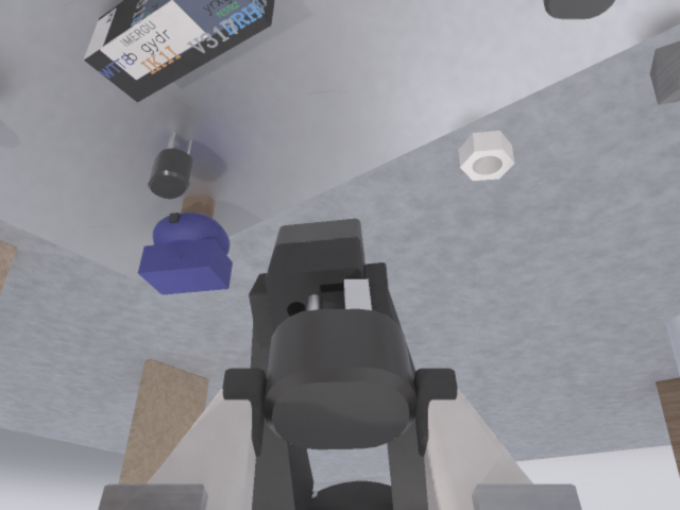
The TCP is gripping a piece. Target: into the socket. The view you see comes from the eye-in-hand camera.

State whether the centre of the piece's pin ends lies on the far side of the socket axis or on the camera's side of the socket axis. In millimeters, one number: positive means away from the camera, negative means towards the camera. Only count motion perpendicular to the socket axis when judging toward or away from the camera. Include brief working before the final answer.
Tip at (336, 300), socket at (317, 308)
Gap along the axis ≈ 3.7 mm
Pushed straight in, it lands at (337, 293)
Its miss has a component of 17.1 px towards the camera
Scale that way ≈ 3.05 px/mm
Offset = 17.1 / 3.05 = 5.6 mm
=> -5.6
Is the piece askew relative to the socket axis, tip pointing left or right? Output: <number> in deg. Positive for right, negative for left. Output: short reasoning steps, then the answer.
Tip at (336, 300)
30 mm back along its center line: (339, 380)
If it were straight, that would be at (332, 372)
The difference has a component of 8.3 px right
At about 4.45 px/mm, that's 8.3 / 4.45 = 1.9 mm
Its rear end leans asin(1.9 / 30) = 4° that way, so its tip points left
=> -4
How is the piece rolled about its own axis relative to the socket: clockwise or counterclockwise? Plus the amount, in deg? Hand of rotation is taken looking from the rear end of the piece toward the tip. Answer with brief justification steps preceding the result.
Across its tip, its midline runs from (306, 300) to (366, 300)
Matched to the socket, that would run from (306, 303) to (366, 297)
So it's rolled about 7° clockwise
=> 7° clockwise
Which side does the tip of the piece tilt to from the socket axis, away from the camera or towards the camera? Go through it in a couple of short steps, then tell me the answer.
If it were straight, the piece would be seen about 32° from end-on
It's seen about 37° from end-on
Its rear end leans 37 - 32 = 5° away from the camera, so its tip points towards the camera
=> Towards
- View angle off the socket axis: 33°
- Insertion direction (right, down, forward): [0.03, -0.47, 0.88]
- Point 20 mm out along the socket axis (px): (312, 352)
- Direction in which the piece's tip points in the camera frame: [-0.03, -0.53, 0.85]
